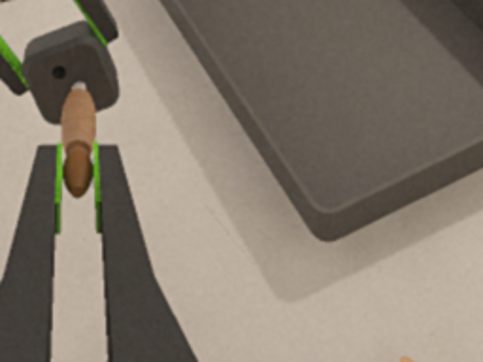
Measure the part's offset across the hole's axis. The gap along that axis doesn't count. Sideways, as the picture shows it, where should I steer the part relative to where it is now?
Further left

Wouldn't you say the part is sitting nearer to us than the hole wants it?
No

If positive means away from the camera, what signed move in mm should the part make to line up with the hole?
-4.4 mm

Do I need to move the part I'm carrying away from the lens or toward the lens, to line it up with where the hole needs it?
I need to move it toward the lens.
